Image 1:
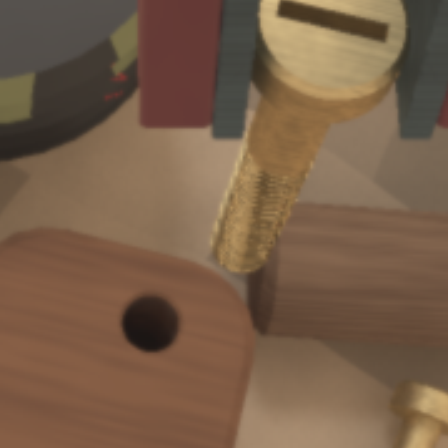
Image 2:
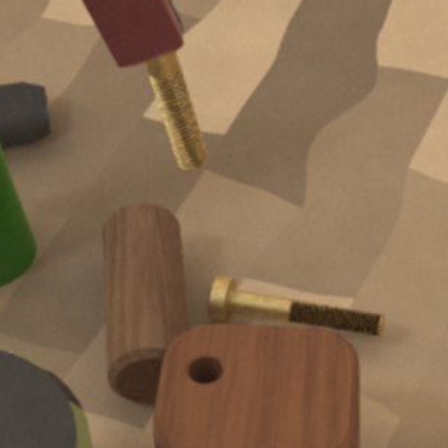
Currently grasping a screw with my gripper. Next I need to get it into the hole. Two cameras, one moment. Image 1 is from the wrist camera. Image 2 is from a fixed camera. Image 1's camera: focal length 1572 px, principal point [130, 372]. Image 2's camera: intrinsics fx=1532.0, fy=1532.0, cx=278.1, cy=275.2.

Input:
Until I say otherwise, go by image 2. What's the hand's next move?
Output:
Tilt the screw's top 8.7 degrees to the right, pivoting on its bottom. Shift the screw 1.9 mm to the left and 3.1 mm toward the viewer. Then push it straight in.
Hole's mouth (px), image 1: [150, 323]
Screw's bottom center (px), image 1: [240, 244]
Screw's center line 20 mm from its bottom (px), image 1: [276, 156]
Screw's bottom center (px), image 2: [192, 160]
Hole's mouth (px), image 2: [205, 368]
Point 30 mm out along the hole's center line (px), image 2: [194, 271]
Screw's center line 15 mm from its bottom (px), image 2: [174, 100]
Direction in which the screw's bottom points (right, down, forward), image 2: [0.18, 0.66, 0.72]
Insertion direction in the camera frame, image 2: [0.04, 0.69, 0.72]
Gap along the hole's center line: 56.6 mm
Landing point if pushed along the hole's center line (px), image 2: [212, 356]
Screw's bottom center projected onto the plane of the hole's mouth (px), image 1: [174, 339]

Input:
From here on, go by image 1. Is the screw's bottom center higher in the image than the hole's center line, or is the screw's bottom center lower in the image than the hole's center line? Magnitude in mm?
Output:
2.0 mm lower

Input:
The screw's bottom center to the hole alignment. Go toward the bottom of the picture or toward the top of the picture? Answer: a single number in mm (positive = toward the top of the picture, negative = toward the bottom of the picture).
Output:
2.0
